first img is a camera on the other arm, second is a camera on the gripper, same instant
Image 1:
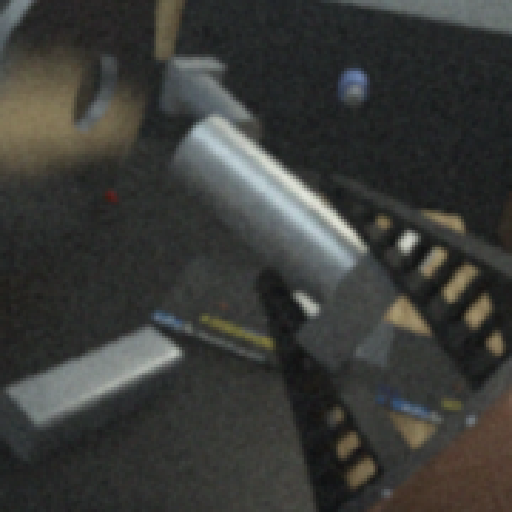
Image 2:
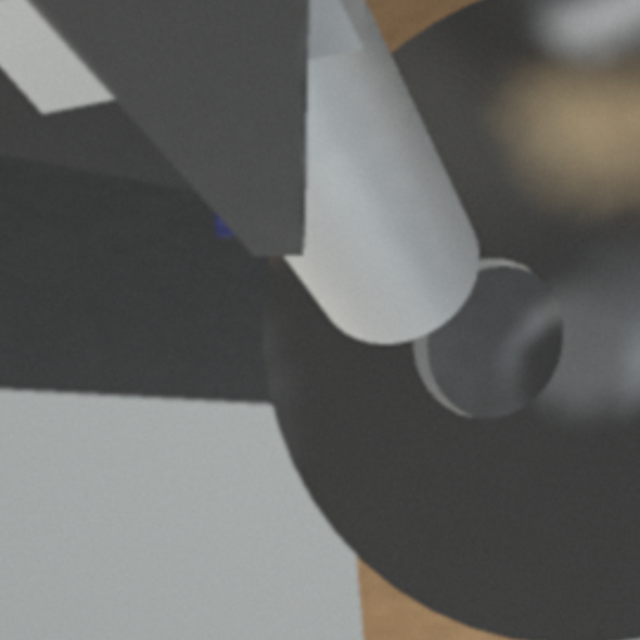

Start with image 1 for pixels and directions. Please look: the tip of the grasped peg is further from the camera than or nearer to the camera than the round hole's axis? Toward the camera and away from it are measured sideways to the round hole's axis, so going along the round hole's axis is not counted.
Nearer
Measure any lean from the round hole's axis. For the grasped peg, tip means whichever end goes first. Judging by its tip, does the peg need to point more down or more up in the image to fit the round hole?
down
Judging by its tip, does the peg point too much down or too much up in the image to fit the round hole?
up
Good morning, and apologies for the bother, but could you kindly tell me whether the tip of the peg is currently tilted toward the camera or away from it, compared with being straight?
Away
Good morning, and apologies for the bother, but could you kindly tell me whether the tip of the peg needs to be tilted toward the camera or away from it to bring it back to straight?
Toward
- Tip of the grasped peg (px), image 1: (196, 145)
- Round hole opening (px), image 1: (95, 93)
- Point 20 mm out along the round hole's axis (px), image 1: (143, 111)
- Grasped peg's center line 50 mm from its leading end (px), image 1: (308, 243)
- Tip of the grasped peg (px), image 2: (397, 267)
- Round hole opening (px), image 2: (486, 337)
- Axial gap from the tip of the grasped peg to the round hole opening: 4.25 cm
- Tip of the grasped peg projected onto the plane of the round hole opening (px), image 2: (500, 315)
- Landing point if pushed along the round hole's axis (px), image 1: (89, 104)
